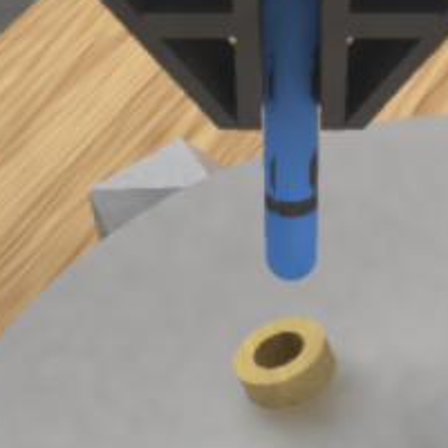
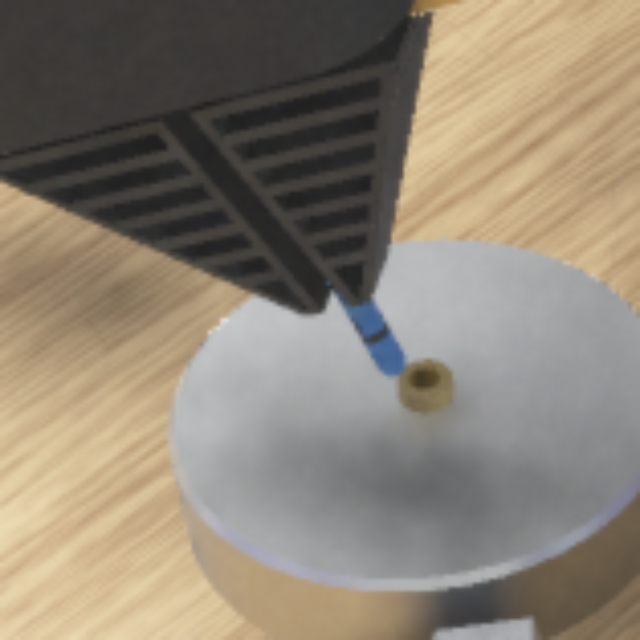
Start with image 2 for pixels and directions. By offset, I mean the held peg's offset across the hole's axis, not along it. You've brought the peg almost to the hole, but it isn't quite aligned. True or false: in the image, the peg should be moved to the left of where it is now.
False

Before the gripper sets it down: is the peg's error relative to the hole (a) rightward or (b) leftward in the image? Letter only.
b

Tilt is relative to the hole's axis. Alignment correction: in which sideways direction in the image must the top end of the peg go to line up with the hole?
Right

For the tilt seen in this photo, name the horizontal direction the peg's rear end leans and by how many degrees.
Left, 19°

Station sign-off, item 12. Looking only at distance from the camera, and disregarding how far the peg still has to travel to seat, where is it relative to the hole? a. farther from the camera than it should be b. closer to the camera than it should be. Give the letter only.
b

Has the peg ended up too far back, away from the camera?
No

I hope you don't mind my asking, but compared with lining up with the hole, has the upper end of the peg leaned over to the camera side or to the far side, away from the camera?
Far side

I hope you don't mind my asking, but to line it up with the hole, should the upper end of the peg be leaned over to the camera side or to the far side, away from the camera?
Camera side

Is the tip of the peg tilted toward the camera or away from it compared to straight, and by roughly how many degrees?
Toward the camera, 7°
